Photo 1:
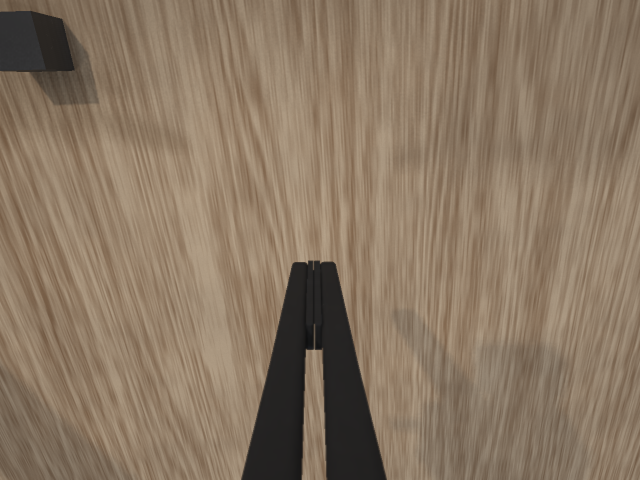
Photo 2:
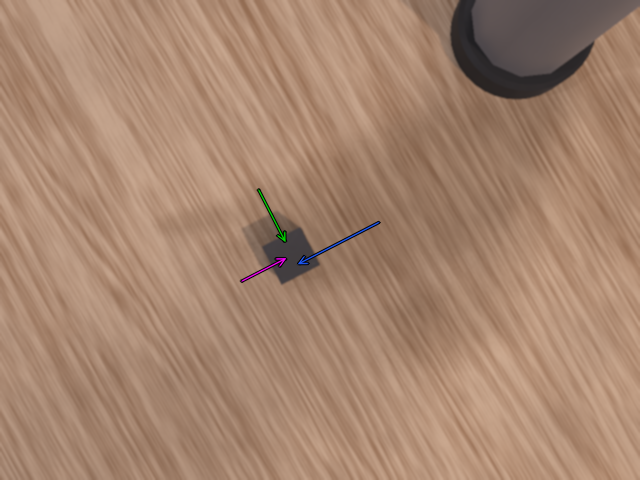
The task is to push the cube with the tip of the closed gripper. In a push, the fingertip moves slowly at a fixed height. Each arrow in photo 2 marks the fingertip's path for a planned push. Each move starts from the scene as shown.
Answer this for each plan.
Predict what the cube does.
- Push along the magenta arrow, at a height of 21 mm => It slides along with almost no turn.
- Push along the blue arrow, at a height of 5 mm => It slides, and turns clockwise by about 35° (seen from above).
